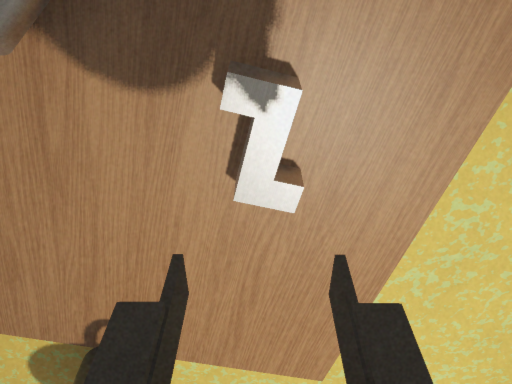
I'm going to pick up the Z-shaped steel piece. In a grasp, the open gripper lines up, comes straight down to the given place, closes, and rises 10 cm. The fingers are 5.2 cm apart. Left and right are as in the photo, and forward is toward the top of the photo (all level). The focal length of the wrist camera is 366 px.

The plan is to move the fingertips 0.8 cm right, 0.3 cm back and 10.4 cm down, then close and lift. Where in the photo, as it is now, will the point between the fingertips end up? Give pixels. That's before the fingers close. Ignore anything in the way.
(271, 148)

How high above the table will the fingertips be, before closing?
1.4 cm

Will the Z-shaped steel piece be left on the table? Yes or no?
No

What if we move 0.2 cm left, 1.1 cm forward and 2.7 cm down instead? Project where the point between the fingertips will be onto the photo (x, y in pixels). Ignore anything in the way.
(252, 203)

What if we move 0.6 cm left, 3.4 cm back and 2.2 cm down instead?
(246, 289)

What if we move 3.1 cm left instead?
(174, 272)

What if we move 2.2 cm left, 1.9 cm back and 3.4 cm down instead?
(212, 247)
